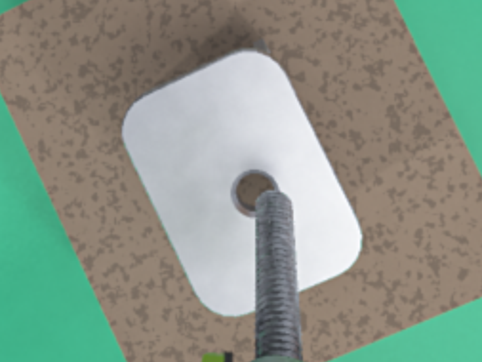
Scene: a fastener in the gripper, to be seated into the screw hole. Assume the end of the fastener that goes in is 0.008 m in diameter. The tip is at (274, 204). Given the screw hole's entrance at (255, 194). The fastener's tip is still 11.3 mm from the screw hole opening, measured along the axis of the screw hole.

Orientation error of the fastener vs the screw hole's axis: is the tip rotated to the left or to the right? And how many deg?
right, 3°

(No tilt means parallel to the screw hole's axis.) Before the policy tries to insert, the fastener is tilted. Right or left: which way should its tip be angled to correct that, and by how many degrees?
Left, 3 degrees

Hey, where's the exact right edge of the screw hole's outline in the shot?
(275, 192)

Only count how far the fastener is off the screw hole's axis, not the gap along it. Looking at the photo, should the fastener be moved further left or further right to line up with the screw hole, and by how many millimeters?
Further left, 4 mm

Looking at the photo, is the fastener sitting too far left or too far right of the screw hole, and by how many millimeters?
Too far right, 4 mm

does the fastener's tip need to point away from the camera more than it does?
yes

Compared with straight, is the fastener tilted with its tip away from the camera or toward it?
It's tilted with its tip toward the camera.

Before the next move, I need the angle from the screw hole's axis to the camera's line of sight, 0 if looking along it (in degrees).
17°

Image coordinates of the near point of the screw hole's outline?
(253, 174)

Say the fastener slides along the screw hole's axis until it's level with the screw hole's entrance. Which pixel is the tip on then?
(272, 188)
